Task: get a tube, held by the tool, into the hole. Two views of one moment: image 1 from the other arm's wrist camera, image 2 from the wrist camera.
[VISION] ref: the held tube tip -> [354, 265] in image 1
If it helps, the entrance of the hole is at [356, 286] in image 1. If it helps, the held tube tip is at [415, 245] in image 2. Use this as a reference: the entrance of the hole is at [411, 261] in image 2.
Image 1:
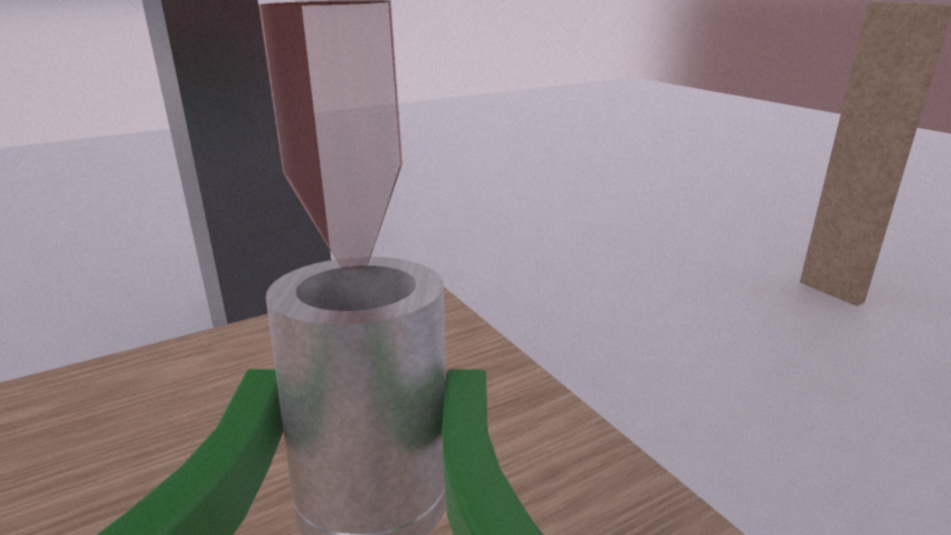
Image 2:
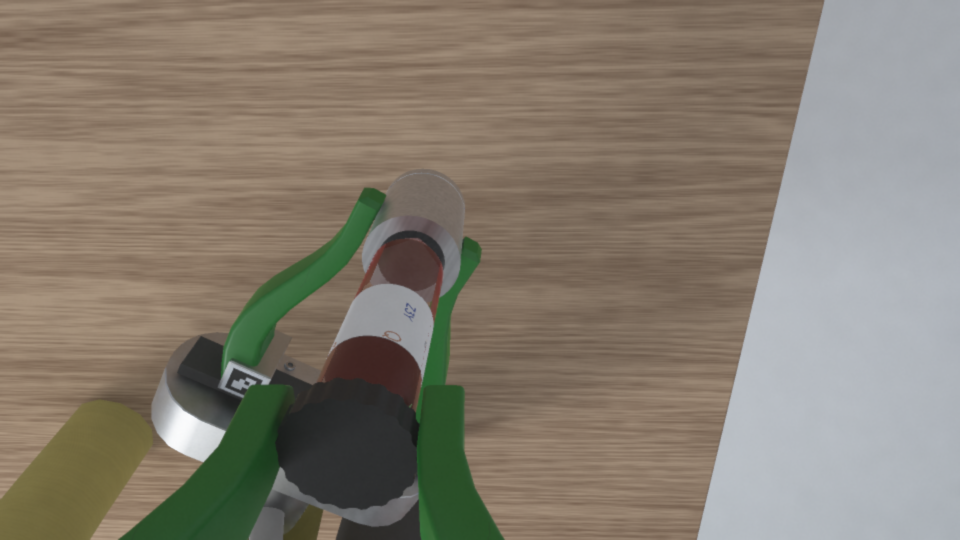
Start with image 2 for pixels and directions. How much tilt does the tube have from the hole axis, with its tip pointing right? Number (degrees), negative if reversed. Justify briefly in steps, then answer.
Tip at [415, 245]
50 mm back along its center line: [387, 332]
If it were straight, that would be at [394, 332]
The difference has a component of 6.6 px left
At about 4.26 px/mm, that's 6.6 / 4.26 = 1.5 mm
Its rear end leans asin(1.5 / 50) = 2° that way, so its tip points right
=> 2

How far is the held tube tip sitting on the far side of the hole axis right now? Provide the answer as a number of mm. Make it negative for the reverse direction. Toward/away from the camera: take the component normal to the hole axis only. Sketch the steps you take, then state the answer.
Image 2: tip at [415, 245], hole at [411, 261]
Image 1: tip at [354, 265], hole at [356, 286]
Let g be the gap along the axis, d the offset away from image 2's camera, and s the offset to the right in image 2
s ≈ 0.1 mm
In image 2 it looks -5.1 mm out along the axis: 0.45 g + 0.89 d = -5.1
In image 1 it looks 4.0 mm out along the axis: 0.93 g - 0.37 d + 0.02 s = 4.0
Solving: g = 1.7 mm, d = -6.6 mm
=> -6.6
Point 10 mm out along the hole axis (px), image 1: [353, 232]
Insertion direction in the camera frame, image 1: [0.00, 0.94, 0.35]
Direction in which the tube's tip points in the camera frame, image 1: [0.03, 0.93, 0.37]
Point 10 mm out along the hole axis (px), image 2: [407, 275]
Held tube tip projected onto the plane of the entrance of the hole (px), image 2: [416, 243]
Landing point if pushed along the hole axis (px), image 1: [355, 273]

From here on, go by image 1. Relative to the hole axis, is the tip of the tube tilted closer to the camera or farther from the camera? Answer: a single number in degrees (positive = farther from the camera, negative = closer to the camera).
1
